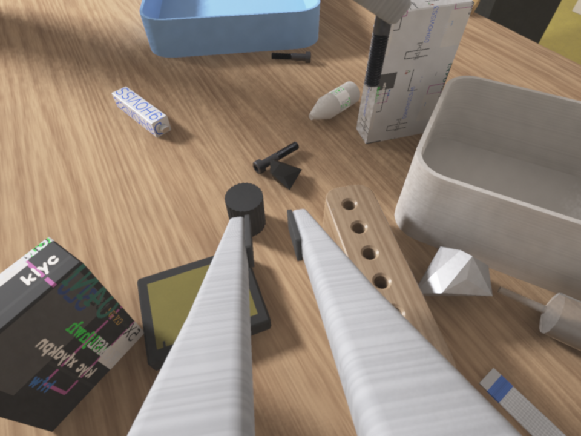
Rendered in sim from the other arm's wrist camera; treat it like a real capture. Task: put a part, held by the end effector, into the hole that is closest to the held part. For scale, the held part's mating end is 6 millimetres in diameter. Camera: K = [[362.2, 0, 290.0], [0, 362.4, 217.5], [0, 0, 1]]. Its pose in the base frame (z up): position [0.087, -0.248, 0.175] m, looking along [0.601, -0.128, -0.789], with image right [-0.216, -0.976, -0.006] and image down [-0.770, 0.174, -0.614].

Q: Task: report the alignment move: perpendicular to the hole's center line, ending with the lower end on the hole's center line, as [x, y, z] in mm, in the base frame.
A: [-2.1, 0.8, 0.0]
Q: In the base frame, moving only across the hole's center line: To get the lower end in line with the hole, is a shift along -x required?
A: Yes
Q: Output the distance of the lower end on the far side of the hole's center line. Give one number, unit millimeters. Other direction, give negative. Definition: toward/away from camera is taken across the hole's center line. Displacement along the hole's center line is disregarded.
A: 2.3
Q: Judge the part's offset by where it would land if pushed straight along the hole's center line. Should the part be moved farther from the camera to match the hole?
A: No
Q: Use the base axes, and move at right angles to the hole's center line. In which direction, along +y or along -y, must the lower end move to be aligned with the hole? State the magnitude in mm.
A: +y, 0.8 mm
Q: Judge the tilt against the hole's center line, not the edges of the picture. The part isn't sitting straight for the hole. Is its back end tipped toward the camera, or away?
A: Away
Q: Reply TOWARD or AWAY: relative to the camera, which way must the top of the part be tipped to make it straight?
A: TOWARD
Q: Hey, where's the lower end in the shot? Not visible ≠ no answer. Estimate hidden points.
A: [371, 84]
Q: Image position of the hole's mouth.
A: [349, 204]
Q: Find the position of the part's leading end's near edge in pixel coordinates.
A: [370, 87]
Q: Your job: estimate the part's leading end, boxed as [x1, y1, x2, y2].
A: [363, 81, 379, 87]
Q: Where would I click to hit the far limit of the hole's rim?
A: [350, 199]
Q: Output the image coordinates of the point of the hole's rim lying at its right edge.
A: [355, 205]
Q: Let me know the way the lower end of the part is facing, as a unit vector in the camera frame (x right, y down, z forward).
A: [-0.03, 0.74, 0.68]
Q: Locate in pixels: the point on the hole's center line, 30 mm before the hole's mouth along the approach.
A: [357, 162]
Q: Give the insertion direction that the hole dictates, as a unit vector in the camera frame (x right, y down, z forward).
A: [0.01, 0.61, 0.79]
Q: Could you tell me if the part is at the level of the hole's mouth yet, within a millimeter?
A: No
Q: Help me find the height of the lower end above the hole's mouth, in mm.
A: 69.0 mm
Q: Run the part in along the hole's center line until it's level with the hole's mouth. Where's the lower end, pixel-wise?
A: [349, 200]
